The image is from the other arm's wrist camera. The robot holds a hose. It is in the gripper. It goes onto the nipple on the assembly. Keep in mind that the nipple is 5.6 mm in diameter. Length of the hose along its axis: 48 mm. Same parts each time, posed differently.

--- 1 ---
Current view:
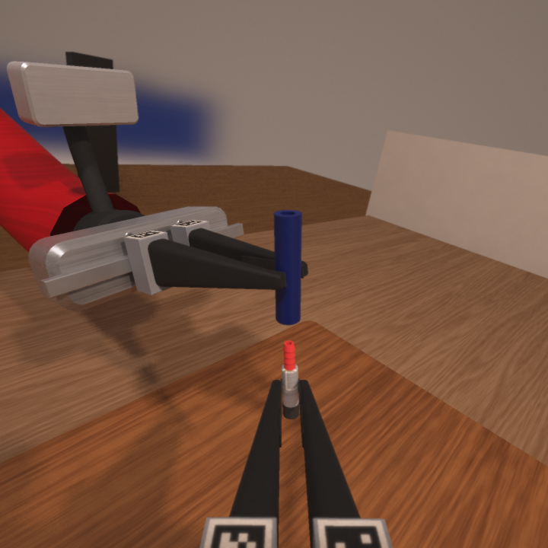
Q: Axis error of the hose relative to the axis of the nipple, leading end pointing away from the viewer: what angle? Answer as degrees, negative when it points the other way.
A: 1
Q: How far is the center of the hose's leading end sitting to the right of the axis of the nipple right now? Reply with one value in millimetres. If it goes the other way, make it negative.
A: -0.1
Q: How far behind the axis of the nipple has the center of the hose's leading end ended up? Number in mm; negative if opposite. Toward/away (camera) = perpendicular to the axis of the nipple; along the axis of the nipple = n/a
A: 1.8
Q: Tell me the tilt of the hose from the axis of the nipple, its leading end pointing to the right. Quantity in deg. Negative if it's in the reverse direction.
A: -1
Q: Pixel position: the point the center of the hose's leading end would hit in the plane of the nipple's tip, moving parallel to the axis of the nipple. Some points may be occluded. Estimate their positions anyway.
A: (288, 341)

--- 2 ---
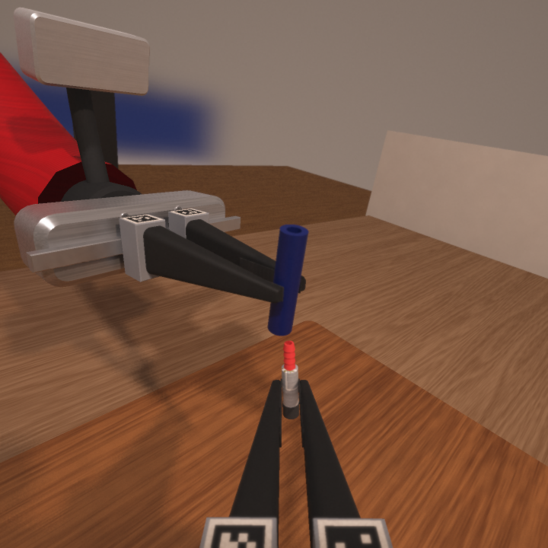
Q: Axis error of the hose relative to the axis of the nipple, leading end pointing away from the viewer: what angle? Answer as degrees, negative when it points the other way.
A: 8
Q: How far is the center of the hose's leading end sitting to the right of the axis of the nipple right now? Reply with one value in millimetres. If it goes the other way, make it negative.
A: -4.0
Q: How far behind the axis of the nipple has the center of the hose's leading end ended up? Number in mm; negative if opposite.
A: 1.2
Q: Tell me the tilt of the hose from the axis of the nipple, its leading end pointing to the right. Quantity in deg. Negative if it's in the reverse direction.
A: -9
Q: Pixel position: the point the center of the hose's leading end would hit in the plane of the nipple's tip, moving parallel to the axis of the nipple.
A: (280, 341)
